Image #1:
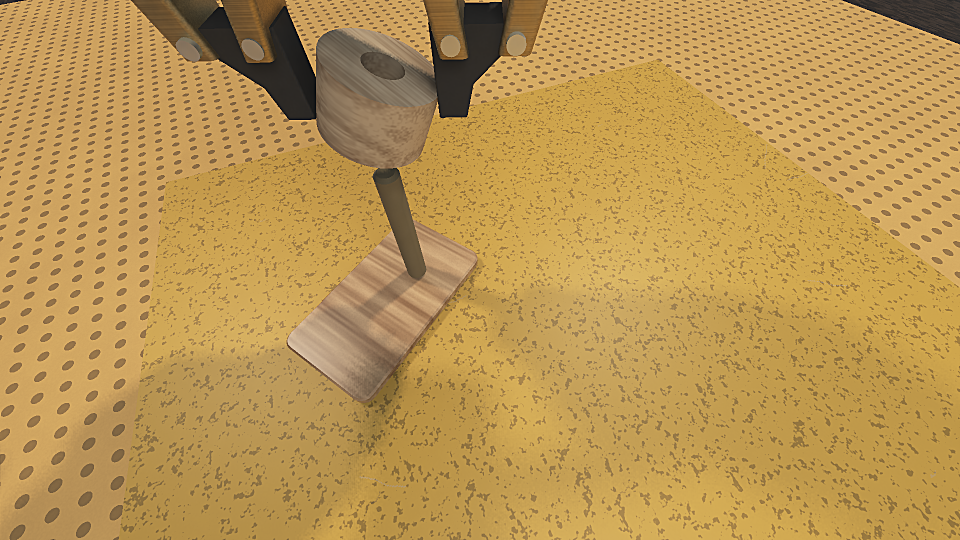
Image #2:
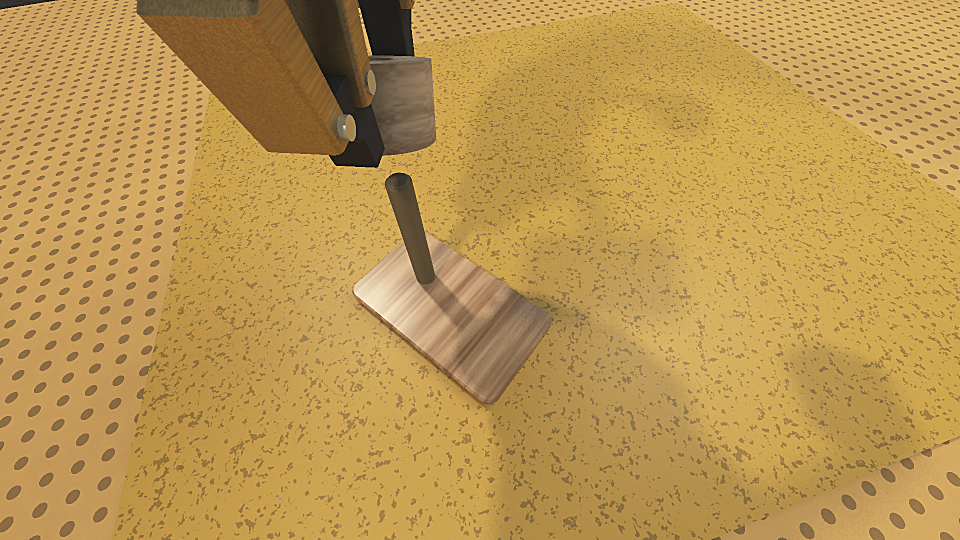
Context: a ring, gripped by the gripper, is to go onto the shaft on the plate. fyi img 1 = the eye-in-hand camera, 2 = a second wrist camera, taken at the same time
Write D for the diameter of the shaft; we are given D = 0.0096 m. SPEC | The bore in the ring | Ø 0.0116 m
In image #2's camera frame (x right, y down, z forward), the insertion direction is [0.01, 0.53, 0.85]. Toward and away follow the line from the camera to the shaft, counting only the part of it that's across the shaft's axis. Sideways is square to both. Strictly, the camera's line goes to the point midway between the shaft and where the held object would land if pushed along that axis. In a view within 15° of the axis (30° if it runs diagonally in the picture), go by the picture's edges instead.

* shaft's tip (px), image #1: [385, 171]
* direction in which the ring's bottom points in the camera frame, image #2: [-0.01, 0.82, 0.58]
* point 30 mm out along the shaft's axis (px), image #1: [358, 87]
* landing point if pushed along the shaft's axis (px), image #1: [385, 170]
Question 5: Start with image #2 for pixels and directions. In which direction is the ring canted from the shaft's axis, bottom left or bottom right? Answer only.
left
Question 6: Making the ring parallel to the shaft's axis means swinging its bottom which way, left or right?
right
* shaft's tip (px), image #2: [397, 179]
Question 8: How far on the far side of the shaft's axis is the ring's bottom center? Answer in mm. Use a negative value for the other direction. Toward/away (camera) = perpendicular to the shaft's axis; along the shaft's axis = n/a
0
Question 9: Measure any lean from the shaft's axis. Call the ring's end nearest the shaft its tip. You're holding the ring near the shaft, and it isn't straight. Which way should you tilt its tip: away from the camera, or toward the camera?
away
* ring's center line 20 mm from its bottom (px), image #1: [382, 69]
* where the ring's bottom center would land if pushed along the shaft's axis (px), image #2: [395, 179]
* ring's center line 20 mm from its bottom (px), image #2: [372, 64]
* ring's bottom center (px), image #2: [383, 140]
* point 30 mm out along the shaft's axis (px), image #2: [373, 95]
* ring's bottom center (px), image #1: [373, 131]
